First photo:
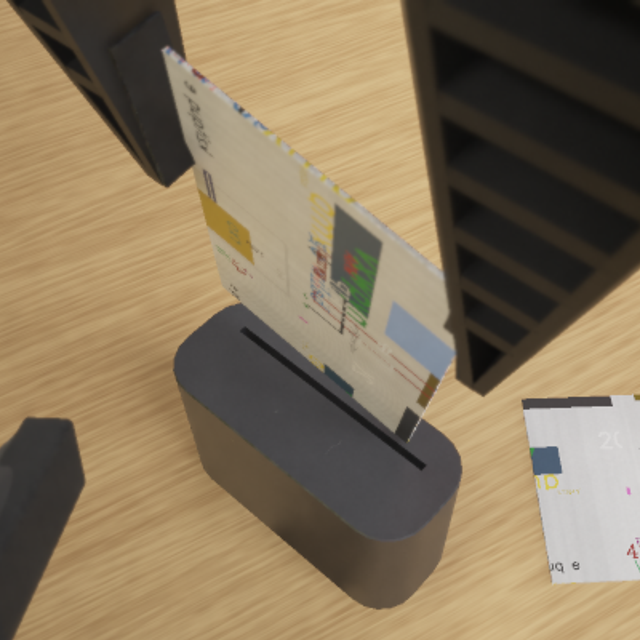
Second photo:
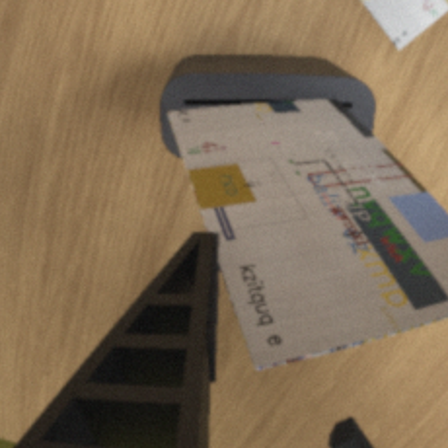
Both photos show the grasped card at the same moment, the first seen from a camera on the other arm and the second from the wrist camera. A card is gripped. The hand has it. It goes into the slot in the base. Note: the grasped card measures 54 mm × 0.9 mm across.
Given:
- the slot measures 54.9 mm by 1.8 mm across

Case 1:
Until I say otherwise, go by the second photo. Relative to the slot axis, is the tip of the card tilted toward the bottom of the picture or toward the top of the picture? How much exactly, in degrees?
Up, 11°

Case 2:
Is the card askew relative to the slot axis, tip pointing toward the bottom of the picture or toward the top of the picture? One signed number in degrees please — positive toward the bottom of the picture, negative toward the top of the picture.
-11

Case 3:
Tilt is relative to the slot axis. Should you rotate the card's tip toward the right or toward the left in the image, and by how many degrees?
Toward the right, 13°
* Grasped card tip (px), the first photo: (314, 362)
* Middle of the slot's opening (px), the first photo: (329, 395)
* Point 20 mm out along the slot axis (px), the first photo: (327, 345)
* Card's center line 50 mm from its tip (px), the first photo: (316, 278)
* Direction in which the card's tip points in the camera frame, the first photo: [-0.07, 0.25, 0.96]
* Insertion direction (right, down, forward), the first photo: [-0.03, 0.52, 0.85]
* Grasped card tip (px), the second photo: (256, 104)
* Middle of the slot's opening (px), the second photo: (270, 102)
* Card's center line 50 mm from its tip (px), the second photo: (325, 201)
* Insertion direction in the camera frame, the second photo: [-0.05, -0.51, 0.86]
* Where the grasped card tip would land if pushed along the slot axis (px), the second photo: (254, 99)
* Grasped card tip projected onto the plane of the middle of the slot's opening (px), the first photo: (315, 379)
